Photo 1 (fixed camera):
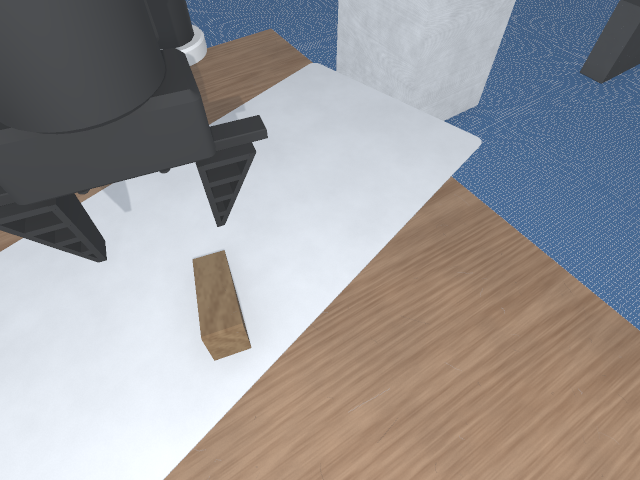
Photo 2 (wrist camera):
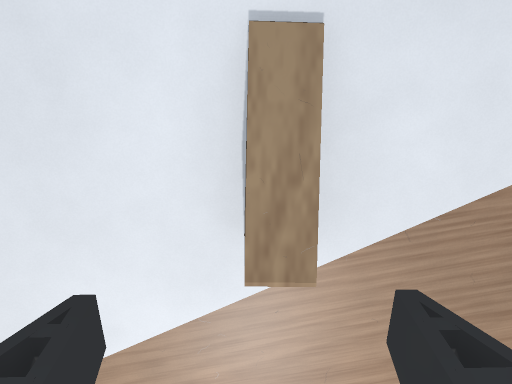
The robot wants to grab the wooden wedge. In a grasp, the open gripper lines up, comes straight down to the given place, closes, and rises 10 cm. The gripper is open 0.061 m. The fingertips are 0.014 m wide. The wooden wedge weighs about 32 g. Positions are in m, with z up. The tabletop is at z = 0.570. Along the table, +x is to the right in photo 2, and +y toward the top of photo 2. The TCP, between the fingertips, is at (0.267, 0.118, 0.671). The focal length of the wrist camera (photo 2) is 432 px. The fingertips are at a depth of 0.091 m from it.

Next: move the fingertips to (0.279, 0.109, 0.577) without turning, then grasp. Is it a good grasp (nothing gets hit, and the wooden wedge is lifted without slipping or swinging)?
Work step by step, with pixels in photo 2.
Open fingertips: (202, 177) and (348, 175)
Their height above the table: 0.007 m
Way in: clear.
The fingers overlap it by 0.023 m from their tips.
Width at the pads: 0.027 m
Once gripped, the pads press on it head-on.
Weight: about 32 g
Center of mass: (280, 181), 0.001 m horizontally from the middle of where it's gripped
The pads can hold that.
Answer: Yes.

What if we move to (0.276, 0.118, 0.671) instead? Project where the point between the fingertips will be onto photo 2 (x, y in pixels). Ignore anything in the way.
(289, 318)

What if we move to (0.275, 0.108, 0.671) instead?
(285, 353)

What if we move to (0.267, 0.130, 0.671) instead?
(246, 271)
